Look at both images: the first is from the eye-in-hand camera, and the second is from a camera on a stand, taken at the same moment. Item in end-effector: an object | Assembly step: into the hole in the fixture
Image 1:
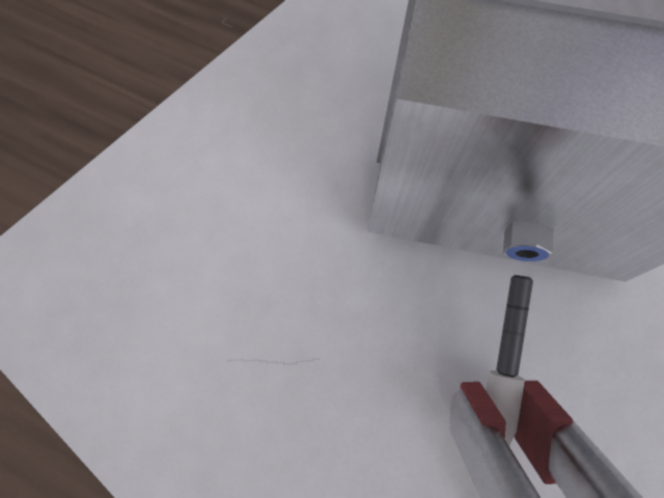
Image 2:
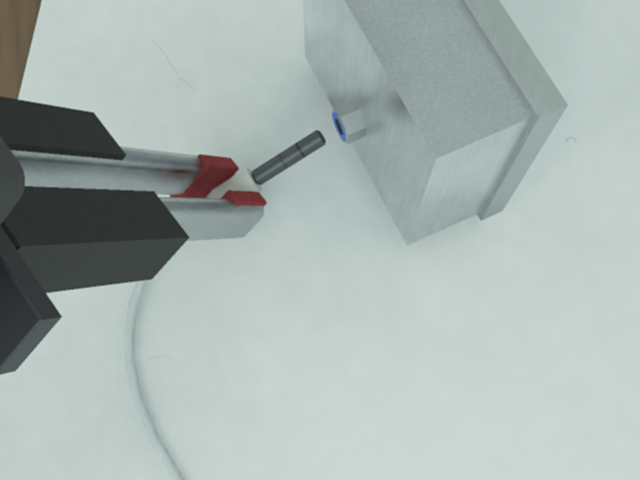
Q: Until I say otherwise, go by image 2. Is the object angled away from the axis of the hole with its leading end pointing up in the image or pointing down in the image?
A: up
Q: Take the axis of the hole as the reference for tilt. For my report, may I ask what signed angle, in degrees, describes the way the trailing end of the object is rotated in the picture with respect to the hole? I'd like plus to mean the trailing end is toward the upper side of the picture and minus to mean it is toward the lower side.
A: -9.5°
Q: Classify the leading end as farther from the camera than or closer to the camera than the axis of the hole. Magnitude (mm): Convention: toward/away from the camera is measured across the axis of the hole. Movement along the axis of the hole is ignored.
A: farther, 1.9 mm
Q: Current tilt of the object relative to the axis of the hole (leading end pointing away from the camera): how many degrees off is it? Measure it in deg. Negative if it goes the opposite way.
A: -16.5
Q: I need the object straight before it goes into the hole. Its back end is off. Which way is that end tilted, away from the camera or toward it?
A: Away from the camera.
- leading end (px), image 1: (522, 275)
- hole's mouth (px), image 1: (527, 253)
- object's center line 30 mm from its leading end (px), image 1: (506, 375)
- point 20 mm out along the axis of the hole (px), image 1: (522, 318)
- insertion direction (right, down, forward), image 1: [0.20, -0.92, 0.34]
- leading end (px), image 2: (322, 135)
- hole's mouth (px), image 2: (339, 126)
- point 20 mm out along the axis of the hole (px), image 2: (288, 148)
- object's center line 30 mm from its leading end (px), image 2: (254, 179)
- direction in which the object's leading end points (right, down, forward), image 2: [0.84, -0.51, -0.16]
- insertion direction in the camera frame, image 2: [0.91, -0.40, 0.14]
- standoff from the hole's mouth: 6.4 mm
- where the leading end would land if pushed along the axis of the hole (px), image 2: (338, 129)
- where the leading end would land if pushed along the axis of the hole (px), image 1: (523, 256)
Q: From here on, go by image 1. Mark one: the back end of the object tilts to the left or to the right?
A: left
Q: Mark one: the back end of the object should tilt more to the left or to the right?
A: right
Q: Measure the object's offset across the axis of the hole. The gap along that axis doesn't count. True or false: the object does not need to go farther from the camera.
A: True
